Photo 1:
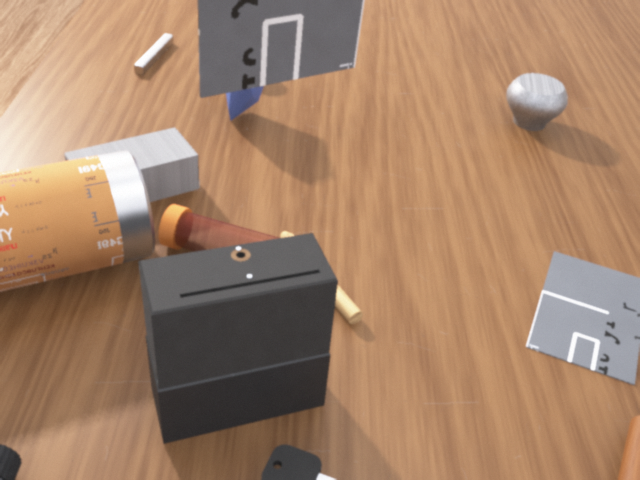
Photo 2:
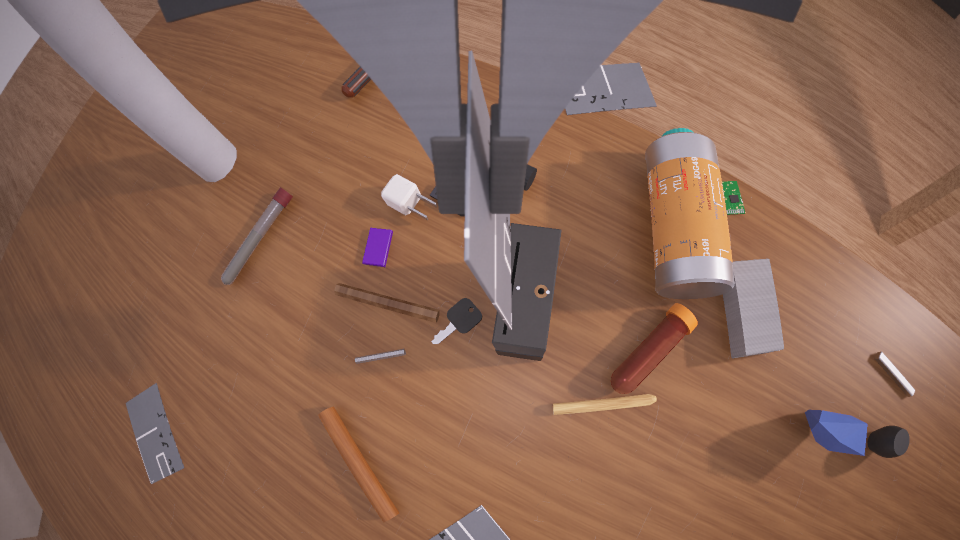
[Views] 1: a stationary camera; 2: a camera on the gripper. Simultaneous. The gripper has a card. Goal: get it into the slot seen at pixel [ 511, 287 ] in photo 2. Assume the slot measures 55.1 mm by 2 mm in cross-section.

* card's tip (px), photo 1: (280, 81)
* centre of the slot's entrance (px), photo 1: (252, 283)
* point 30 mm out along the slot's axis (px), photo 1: (253, 221)
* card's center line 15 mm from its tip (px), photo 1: (283, 38)
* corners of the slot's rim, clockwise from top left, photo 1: (180, 294), (317, 269), (319, 272), (181, 297)
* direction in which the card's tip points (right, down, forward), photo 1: [-0.09, 0.72, 0.69]
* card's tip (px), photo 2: (509, 260)
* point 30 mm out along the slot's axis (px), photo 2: (510, 273)
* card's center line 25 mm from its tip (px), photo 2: (502, 238)
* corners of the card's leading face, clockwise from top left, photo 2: (507, 201), (509, 201), (511, 326), (509, 326)
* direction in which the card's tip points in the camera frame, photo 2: [0.16, 0.28, 0.95]
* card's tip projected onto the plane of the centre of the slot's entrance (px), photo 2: (513, 302)
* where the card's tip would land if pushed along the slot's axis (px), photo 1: (272, 275)
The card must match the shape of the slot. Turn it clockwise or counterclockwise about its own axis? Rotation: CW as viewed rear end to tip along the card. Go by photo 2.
clockwise
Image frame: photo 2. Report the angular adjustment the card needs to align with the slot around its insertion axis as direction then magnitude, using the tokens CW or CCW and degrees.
CW 9
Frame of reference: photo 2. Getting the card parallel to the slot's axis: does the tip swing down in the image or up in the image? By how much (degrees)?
up, 1°
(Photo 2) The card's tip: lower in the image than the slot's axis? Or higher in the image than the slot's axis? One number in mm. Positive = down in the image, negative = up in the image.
9.1
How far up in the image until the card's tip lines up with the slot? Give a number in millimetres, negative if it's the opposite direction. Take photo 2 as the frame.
9.1
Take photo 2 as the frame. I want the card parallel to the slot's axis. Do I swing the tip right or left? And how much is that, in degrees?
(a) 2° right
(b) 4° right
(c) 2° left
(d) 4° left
d
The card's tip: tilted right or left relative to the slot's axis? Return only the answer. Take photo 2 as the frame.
right
